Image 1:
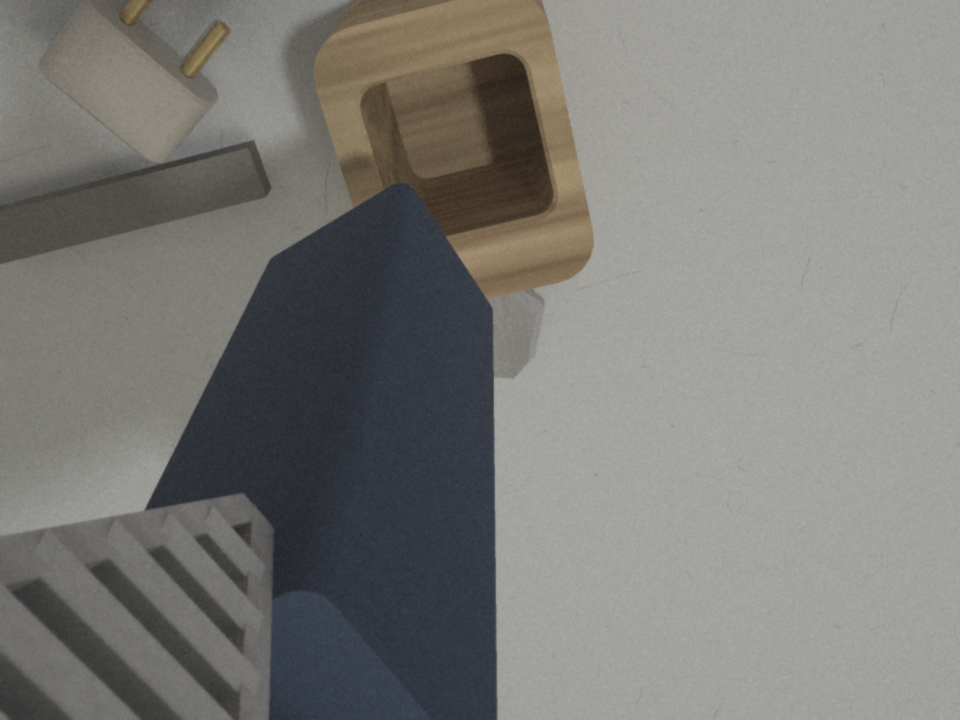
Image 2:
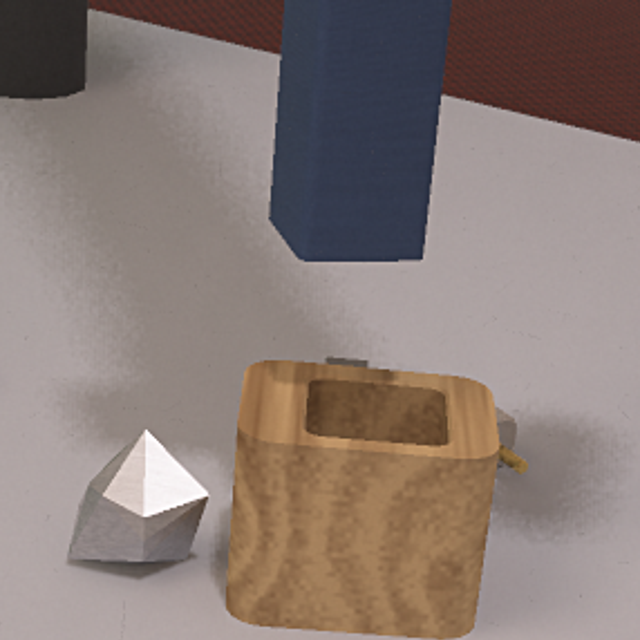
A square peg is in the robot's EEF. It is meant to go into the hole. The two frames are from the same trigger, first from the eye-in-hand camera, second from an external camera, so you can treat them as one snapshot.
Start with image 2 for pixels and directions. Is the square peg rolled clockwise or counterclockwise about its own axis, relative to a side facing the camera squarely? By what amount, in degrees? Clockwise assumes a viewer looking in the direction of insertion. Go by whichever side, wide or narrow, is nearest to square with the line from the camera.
counterclockwise, 18.6°

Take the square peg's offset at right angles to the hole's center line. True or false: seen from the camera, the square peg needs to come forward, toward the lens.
True

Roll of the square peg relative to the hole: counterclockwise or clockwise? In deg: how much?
counterclockwise, 17.4°

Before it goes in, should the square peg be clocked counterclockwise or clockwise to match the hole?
clockwise
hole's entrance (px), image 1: (458,153)
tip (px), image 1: (381,291)
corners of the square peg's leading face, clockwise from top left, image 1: (260,264), (405,176), (499,317), (358,394)
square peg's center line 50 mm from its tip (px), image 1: (351,419)
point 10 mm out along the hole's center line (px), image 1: (457,166)
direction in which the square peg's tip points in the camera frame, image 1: [0.01, -0.45, 0.89]
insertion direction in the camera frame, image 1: [0.01, -0.45, 0.89]
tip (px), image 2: (345,238)
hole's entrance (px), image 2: (377,408)
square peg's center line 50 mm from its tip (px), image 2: (362,49)
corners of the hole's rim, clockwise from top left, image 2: (308,373), (445,386), (450,446), (304,433)
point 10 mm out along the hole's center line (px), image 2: (381,374)
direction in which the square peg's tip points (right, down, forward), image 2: [-0.13, 0.87, 0.47]
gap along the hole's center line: 40 mm
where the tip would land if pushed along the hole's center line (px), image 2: (332,377)
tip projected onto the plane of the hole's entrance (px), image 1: (396,222)

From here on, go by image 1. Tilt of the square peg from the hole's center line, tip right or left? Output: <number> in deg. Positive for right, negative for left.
0.0

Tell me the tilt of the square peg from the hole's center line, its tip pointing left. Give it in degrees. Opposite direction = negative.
0.0
